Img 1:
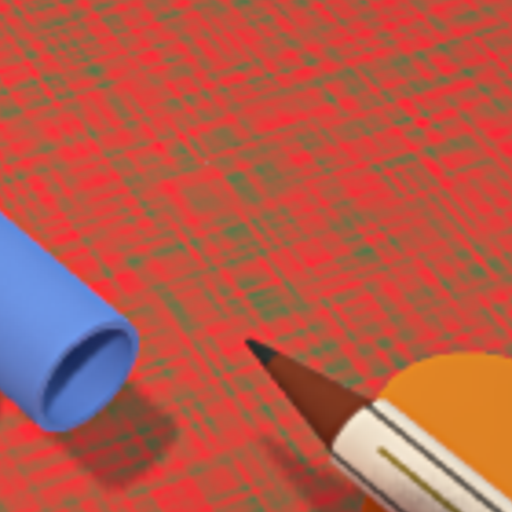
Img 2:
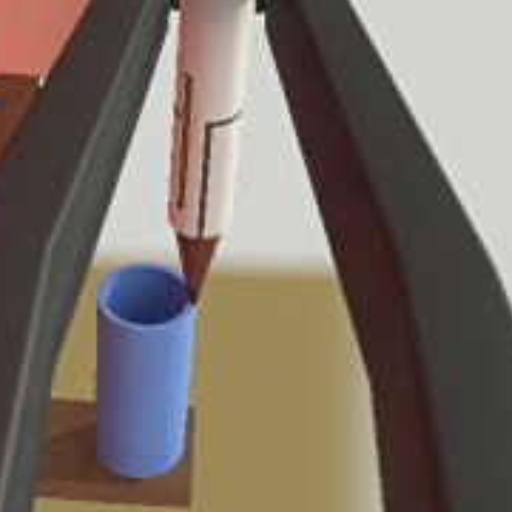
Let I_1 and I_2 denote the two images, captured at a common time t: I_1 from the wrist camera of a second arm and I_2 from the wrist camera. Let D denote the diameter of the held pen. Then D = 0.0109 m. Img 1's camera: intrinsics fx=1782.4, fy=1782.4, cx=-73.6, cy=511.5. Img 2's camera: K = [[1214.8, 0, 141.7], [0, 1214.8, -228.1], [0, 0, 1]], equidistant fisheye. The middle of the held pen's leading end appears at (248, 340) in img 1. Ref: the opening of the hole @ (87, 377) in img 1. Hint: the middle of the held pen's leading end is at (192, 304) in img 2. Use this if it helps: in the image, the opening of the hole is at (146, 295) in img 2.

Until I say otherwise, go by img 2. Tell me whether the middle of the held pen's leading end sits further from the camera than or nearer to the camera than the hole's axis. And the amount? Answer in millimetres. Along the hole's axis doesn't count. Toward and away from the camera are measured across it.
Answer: 16 mm nearer
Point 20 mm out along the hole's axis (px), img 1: (180, 460)
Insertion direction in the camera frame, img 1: [-0.60, -0.62, 0.50]
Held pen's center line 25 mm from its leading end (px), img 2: (200, 203)
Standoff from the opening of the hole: 15 mm
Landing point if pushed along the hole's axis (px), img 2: (188, 356)
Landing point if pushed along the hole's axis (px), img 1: (176, 282)

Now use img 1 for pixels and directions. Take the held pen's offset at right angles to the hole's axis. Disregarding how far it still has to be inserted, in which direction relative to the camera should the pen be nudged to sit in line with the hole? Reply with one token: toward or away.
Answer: toward

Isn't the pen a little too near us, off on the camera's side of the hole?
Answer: No

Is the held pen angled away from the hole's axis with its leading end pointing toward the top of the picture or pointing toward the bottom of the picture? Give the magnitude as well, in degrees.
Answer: 0°

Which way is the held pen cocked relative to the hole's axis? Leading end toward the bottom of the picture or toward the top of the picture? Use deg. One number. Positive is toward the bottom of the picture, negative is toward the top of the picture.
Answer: 0
